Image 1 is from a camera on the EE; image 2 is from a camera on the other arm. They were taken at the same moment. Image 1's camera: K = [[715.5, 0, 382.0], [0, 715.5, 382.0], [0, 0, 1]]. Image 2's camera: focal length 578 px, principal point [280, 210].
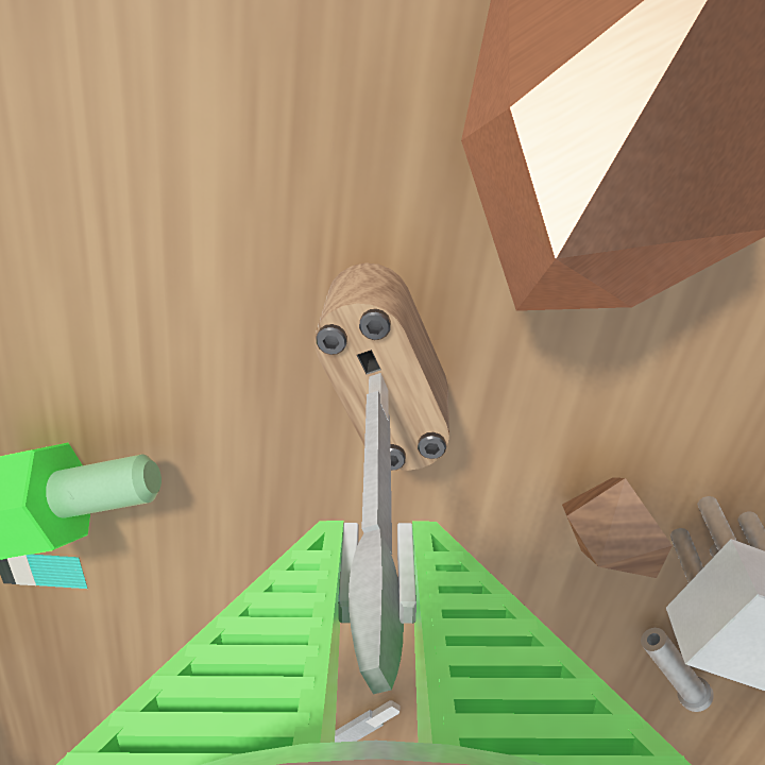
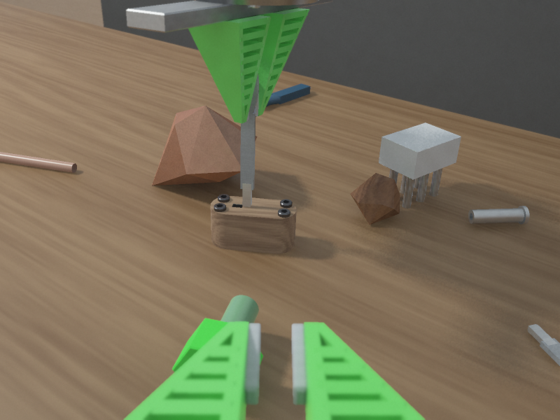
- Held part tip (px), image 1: [378, 381]
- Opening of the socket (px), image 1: [368, 362]
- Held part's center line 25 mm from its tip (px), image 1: [378, 454]
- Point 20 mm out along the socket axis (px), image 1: [359, 420]
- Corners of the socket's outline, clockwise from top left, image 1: [357, 355], [370, 350], [379, 369], [366, 373]
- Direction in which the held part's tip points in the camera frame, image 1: [0.00, -0.51, 0.86]
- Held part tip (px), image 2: [247, 205]
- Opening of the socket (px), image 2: [237, 205]
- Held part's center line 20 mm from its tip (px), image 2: [247, 167]
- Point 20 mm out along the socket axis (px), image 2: [237, 168]
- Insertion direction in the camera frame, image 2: [-0.03, 0.87, 0.50]
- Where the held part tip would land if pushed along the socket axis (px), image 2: [247, 206]
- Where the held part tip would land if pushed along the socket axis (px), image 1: [378, 380]

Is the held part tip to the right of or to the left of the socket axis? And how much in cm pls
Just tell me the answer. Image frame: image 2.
Right, 0.46 cm

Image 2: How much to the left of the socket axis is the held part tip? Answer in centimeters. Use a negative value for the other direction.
-0.46

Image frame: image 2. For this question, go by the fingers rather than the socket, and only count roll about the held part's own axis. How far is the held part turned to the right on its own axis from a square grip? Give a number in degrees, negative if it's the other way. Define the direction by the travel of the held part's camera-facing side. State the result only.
21

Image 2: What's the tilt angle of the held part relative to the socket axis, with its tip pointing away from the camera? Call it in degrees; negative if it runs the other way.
-4

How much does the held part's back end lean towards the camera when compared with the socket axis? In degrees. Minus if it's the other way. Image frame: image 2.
-4

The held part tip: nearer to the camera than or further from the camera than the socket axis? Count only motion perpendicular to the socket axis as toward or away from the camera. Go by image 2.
Nearer

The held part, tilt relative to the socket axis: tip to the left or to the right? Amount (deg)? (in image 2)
Left, 1°

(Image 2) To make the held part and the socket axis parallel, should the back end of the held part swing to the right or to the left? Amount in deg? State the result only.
Left, 1°
